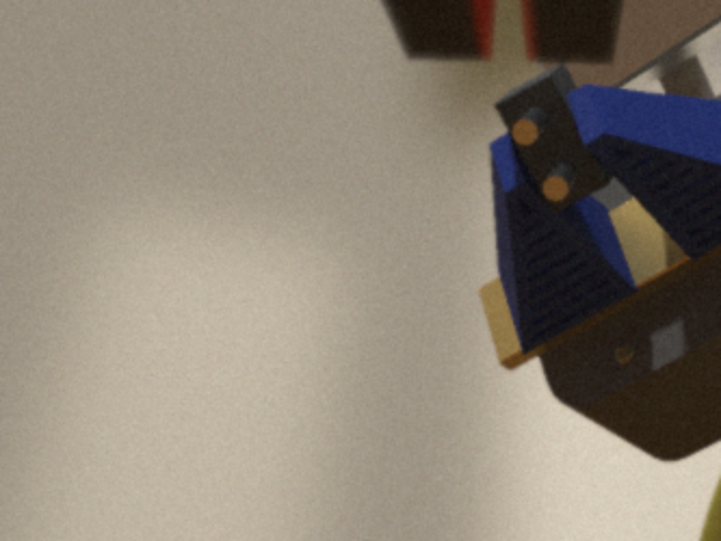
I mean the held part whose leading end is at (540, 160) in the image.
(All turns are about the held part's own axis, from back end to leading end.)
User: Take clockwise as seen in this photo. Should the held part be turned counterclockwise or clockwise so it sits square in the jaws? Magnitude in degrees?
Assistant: 4° counterclockwise
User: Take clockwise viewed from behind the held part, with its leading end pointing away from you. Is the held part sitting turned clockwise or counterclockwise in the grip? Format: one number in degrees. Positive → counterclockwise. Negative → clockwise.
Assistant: 4
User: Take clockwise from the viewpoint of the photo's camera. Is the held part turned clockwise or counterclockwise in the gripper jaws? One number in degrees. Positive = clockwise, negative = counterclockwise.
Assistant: 4
